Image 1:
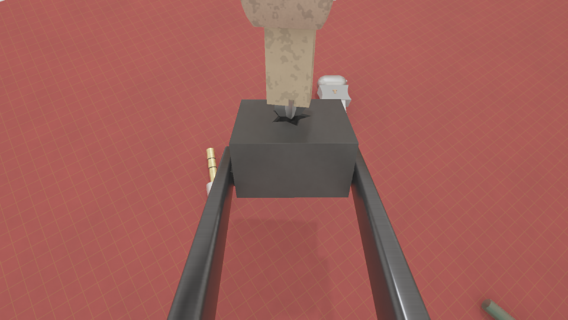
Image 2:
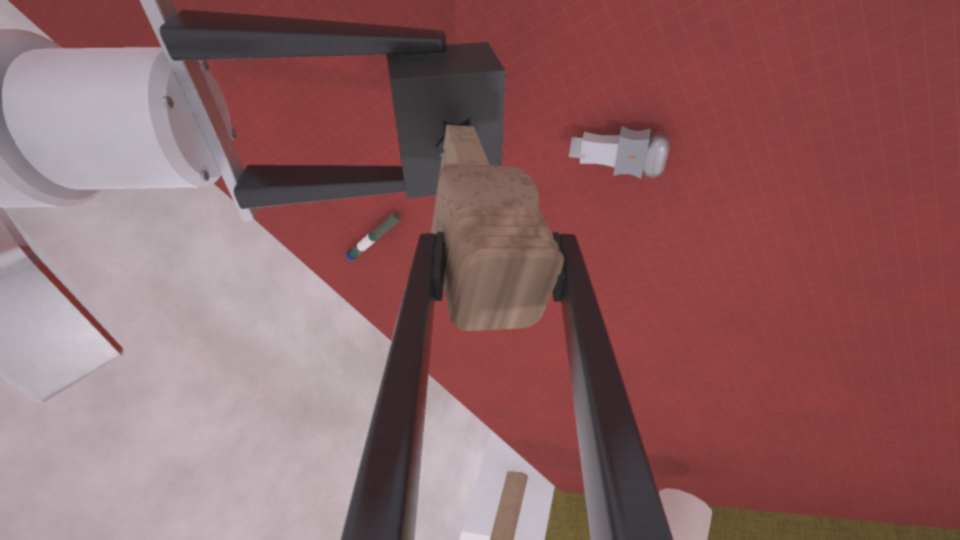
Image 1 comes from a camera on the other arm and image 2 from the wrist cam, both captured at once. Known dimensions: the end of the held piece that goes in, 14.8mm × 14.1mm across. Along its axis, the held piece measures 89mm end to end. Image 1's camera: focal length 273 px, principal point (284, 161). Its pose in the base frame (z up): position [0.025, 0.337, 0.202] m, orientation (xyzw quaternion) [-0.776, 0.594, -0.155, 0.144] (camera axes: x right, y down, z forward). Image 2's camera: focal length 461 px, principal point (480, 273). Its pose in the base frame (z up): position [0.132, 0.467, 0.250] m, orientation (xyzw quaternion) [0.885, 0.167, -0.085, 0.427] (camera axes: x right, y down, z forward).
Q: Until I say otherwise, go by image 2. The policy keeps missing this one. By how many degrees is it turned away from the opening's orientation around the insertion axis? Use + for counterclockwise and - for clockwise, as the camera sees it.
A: -11°
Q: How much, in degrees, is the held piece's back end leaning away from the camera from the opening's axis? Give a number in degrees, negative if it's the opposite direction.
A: 0
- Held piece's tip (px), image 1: (289, 114)
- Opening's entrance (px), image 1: (290, 116)
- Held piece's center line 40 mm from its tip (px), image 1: (291, 21)
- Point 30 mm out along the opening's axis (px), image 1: (290, 52)
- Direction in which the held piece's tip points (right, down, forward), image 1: [-0.01, 0.80, 0.60]
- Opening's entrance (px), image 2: (457, 137)
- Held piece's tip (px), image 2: (454, 139)
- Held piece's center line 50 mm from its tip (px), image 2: (478, 212)
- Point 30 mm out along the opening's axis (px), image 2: (471, 176)
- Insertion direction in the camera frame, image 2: [-0.21, -0.70, 0.69]
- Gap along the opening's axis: 2 mm
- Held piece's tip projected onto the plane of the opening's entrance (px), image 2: (453, 136)
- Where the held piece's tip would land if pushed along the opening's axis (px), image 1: (289, 117)
